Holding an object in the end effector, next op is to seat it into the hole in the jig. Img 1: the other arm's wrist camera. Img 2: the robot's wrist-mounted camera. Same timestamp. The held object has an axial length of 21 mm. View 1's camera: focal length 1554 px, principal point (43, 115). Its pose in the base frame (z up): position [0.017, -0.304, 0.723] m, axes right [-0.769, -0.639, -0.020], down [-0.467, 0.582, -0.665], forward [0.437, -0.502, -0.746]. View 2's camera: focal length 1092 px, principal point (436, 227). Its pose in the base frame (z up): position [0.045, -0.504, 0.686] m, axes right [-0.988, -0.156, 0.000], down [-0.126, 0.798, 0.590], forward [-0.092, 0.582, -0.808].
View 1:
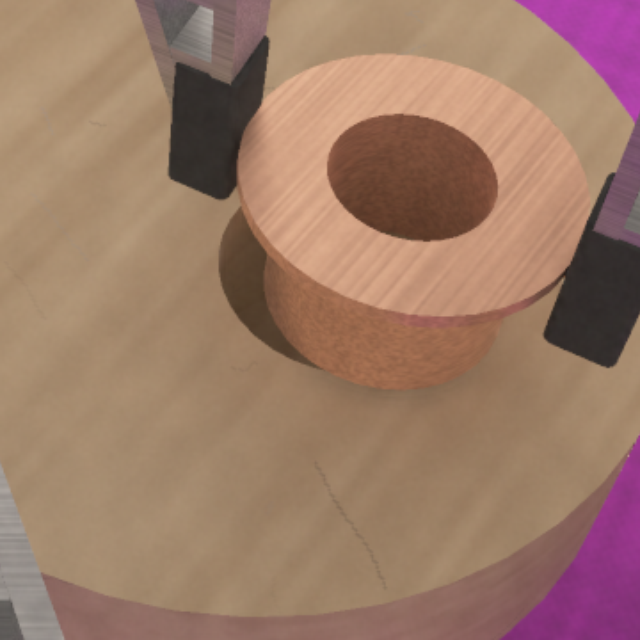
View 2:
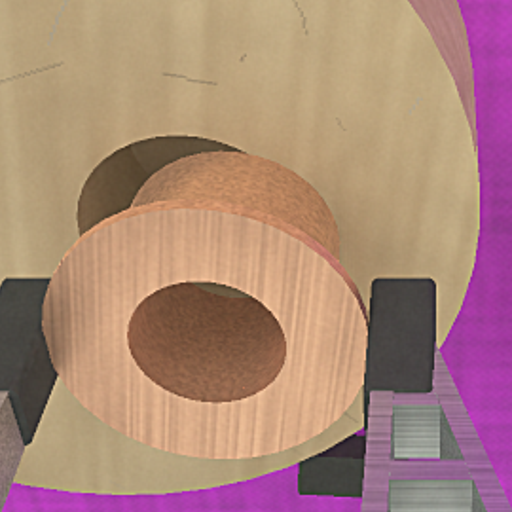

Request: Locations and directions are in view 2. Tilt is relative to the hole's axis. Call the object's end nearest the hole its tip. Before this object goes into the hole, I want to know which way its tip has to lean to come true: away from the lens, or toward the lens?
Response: Toward the lens
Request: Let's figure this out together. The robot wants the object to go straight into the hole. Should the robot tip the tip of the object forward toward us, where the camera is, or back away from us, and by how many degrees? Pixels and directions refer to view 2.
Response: Forward toward us, 1.9 degrees.
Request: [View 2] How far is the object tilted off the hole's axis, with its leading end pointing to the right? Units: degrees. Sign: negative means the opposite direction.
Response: 0.6
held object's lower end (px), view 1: (382, 290)
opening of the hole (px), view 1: (342, 267)
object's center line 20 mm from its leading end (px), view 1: (410, 181)
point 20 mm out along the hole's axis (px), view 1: (364, 163)
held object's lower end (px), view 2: (234, 242)
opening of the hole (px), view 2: (192, 232)
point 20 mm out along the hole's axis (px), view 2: (162, 331)
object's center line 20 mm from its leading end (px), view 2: (208, 338)
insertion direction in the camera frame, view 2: [0.00, -0.59, 0.81]
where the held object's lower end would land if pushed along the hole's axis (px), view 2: (234, 240)
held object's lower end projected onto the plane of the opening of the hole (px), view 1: (381, 293)
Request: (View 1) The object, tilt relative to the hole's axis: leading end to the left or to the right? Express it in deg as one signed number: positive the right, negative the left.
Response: -0.5
